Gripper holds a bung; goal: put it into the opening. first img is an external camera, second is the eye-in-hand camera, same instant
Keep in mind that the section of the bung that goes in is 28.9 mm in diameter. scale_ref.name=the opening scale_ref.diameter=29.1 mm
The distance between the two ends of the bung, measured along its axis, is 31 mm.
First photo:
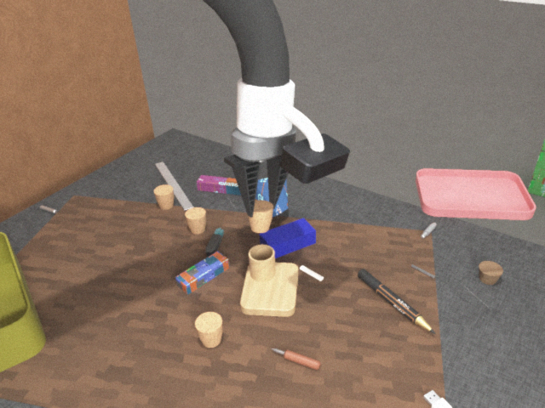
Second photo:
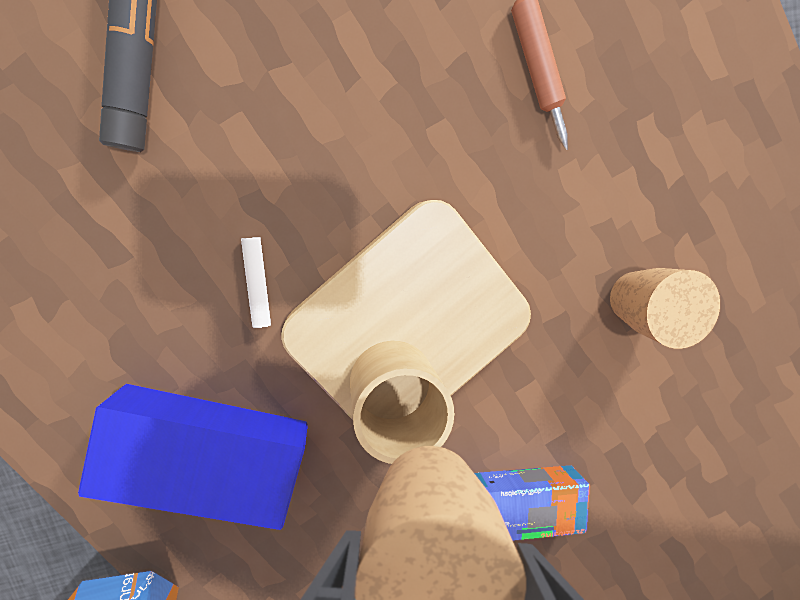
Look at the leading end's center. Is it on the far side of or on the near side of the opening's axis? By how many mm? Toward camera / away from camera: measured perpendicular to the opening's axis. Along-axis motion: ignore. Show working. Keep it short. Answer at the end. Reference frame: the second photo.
The second photo: leading end at (428, 487), opening at (404, 417)
The first photo: leading end at (259, 228), opening at (261, 253)
Let g be the gap along the axis, d the offset away from the second photo's camera, and s the offset to the right in the second photo
s ≈ 0.0 mm
In the second photo it looks 17.4 mm out along the axis: 0.43 g + 0.9 d = 17.4
In the first photo it looks 30.4 mm out along the axis: 0.75 g + 0.35 d - 0.56 s = 30.4
Solving: g = 40.6 mm, d = 0.0 mm
Answer: 0.0 mm
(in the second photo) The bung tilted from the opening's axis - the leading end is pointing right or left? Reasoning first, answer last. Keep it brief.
Leading end at (428, 487)
30 mm back along its center line: (439, 585)
If it were straight, that would be at (461, 580)
The difference has a component of 21.8 px left
At about 5.55 px/mm, that's 21.8 / 5.55 = 3.9 mm
Its tail end leans asin(3.9 / 30) = 7° that way, so its leading end points right
Answer: Right
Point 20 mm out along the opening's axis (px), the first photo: (260, 240)
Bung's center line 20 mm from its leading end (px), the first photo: (260, 214)
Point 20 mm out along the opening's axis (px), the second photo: (414, 446)
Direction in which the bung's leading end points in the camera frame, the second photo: [-0.01, -0.20, 0.98]
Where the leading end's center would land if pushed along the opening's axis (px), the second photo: (404, 417)
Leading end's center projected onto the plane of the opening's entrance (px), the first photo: (261, 253)
